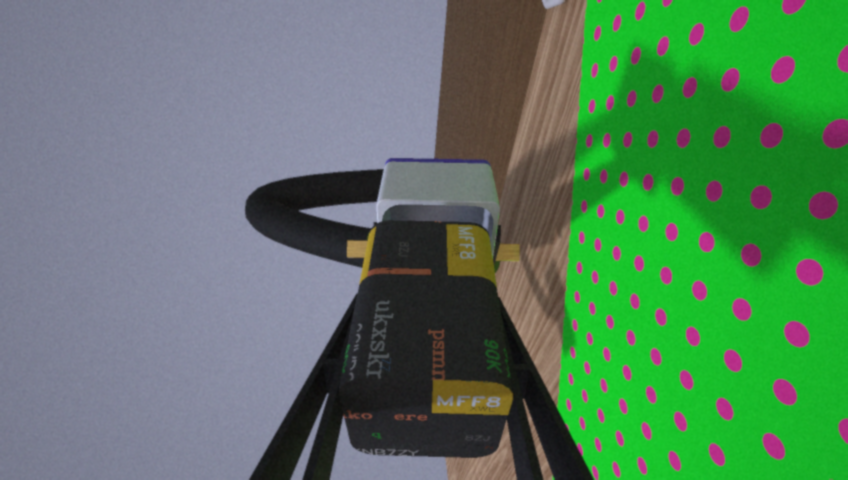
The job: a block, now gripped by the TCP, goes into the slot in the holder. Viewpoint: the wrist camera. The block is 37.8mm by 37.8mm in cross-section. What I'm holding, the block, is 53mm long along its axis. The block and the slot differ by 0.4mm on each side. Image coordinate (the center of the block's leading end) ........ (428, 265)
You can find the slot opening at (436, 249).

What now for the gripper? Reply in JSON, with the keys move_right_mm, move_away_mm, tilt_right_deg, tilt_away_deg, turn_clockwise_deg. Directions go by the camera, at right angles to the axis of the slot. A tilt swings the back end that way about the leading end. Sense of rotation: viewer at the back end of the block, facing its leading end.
{"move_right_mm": 2.7, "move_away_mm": 3.7, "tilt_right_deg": 0, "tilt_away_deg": -3, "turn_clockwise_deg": 0}
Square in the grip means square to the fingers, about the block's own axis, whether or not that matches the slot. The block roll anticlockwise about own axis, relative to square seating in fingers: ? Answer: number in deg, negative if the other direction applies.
0
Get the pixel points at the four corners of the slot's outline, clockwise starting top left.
(380, 203), (495, 206), (484, 289), (386, 286)
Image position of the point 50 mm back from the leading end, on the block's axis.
(425, 410)
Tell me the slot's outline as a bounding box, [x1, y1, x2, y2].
[380, 203, 495, 289]
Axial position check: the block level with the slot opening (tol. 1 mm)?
No
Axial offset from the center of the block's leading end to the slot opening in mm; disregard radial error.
13 mm
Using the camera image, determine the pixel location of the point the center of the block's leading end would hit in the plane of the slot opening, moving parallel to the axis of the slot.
(429, 241)
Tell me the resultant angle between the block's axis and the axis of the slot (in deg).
3 degrees
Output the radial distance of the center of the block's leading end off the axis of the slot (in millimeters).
5 mm
